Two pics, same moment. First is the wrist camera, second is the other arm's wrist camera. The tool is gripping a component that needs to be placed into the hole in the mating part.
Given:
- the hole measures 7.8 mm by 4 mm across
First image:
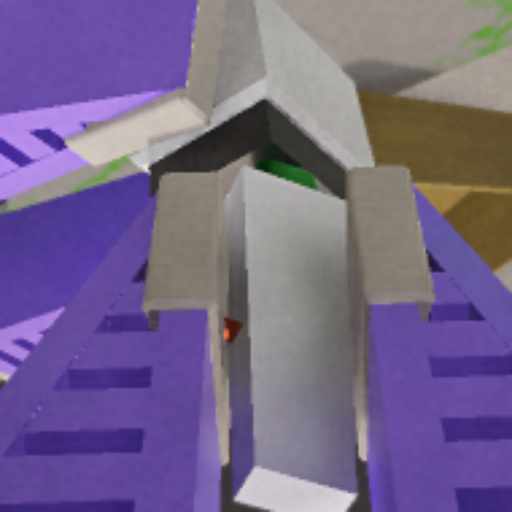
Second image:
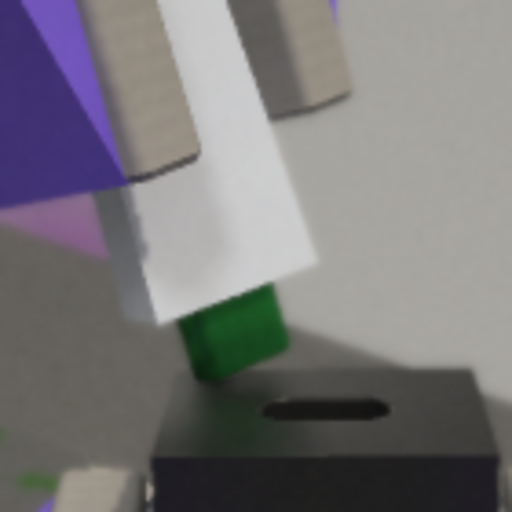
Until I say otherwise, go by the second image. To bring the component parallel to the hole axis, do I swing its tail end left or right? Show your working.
Leading end at (244, 363)
10 mm back along its center line: (197, 212)
If it were straight, that would be at (240, 208)
The difference has a component of 42.9 px left
At about 16.35 px/mm, that's 42.9 / 16.35 = 2.6 mm
Its tail end leans asin(2.6 / 10) = 15° that way, so its leading end points right
Final answer: right
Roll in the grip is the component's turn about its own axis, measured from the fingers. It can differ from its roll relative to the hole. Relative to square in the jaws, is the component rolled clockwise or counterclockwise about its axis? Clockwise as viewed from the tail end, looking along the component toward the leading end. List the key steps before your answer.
Across its leading end, its midline runs from (197, 382) to (289, 344)
Square in the fingers, that would run from (212, 383) to (274, 344)
So it's rolled about 25° clockwise
Final answer: clockwise
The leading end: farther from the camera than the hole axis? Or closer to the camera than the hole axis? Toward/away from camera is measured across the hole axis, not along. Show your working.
The second image: leading end at (244, 363), hole at (325, 408)
The first image: leading end at (284, 176), hole at (264, 218)
Let g be the gap along the axis, d the offset away from the second image's camera, and s the offset to the right in the second image
s ≈ -5.0 mm
In the second image it looks 2.9 mm out along the axis: 0.94 g + 0.34 d + 0.01 s = 2.9
In the first image it looks 2.6 mm across the axis (right is positive): 0.85 d + 0.53 s = 2.6
Solving: g = 0.9 mm, d = 6.2 mm
Final answer: farther
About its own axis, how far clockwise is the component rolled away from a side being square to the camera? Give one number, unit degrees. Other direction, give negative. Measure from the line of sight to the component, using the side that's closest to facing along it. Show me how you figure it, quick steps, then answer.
Across its leading end, its midline runs from (197, 382) to (289, 344)
Square to the camera, that would run from (193, 379) to (294, 348)
So it's rolled about 23° counterclockwise
Final answer: -23
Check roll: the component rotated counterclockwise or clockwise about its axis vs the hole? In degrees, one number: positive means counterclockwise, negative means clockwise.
30
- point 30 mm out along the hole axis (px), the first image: (305, 491)
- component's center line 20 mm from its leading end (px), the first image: (289, 313)
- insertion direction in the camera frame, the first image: [-0.13, -0.70, 0.70]
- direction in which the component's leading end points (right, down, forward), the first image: [-0.02, -0.51, 0.86]
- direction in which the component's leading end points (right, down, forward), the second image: [0.26, 0.93, 0.27]
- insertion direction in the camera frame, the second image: [-0.01, 0.95, 0.32]
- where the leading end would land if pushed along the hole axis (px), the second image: (244, 376)
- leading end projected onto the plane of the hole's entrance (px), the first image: (283, 169)
